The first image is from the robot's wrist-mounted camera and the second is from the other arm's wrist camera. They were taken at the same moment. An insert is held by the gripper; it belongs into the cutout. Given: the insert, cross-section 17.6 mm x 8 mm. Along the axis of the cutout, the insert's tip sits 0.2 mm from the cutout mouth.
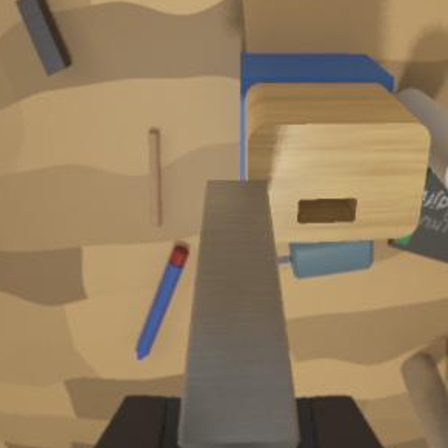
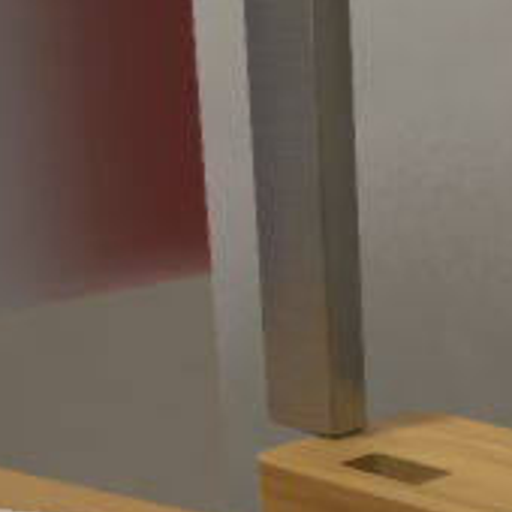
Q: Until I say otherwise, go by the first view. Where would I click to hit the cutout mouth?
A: (327, 211)
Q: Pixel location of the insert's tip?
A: (236, 191)
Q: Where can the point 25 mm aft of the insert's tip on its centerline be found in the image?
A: (237, 236)
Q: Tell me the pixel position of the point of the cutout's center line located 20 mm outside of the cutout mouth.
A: (338, 246)
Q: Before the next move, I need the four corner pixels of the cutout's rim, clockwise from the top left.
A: (298, 199), (357, 197), (354, 222), (296, 223)
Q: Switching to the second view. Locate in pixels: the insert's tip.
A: (317, 427)
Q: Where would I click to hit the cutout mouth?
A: (395, 468)
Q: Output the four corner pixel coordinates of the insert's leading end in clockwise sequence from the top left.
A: (274, 423), (301, 416), (361, 432), (333, 439)
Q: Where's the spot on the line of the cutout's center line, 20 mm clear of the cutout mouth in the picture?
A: (390, 342)
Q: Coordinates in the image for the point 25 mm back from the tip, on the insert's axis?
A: (310, 283)
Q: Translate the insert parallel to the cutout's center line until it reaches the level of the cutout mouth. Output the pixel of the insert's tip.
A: (317, 429)
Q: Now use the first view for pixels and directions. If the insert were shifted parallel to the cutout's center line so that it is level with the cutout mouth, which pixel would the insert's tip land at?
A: (236, 190)
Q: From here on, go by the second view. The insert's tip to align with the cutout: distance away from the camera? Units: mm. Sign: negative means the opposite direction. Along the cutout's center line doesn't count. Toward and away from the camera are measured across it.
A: -25
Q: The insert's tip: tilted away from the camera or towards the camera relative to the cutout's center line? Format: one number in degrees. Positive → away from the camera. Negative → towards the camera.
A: 0
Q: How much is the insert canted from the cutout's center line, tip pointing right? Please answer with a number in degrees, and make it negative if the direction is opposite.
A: 0
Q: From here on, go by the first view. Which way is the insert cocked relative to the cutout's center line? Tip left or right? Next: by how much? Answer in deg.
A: 0°
